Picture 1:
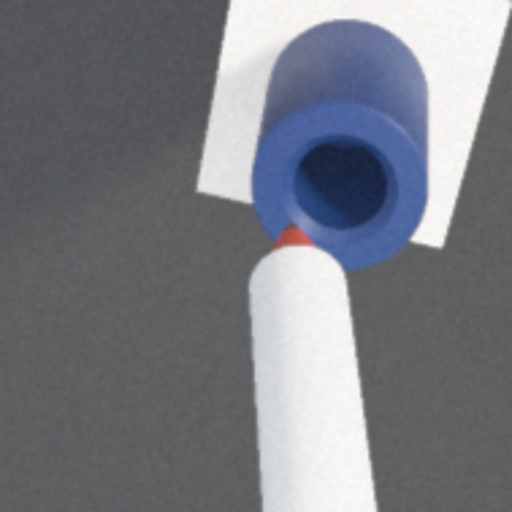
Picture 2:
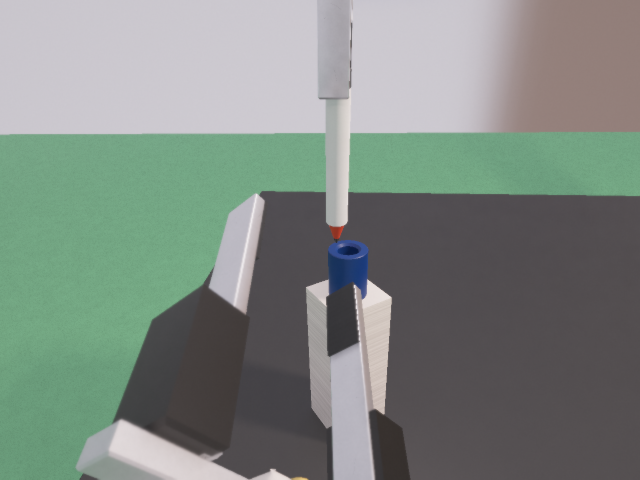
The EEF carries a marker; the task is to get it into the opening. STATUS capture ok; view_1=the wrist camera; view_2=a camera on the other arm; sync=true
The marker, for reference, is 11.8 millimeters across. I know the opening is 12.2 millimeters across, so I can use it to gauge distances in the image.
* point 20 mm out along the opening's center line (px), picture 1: [333, 262]
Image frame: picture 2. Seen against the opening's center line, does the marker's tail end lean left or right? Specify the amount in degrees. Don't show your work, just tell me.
right, 1 degree
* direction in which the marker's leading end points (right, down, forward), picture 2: [0.02, 0.81, 0.59]
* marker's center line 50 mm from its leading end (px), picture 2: [337, 161]
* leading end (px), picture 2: [336, 242]
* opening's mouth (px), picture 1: [339, 190]
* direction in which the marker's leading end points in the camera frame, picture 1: [-0.09, -0.71, 0.70]
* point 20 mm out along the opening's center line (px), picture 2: [348, 216]
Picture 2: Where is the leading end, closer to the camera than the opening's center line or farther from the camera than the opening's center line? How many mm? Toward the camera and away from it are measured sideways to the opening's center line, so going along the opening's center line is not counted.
farther, 1.7 mm
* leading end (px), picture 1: [291, 225]
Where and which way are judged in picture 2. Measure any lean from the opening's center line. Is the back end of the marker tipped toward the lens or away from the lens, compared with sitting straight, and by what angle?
Toward the lens, 8°
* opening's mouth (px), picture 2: [348, 248]
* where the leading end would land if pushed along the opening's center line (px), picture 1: [293, 214]
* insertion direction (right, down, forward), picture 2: [0.03, 0.88, 0.47]
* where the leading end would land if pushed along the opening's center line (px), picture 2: [336, 247]
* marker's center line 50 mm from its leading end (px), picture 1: [315, 468]
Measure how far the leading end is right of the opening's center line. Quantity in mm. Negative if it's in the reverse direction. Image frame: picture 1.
-5.6
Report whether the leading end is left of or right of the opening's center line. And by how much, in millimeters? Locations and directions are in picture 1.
left, 5.6 mm
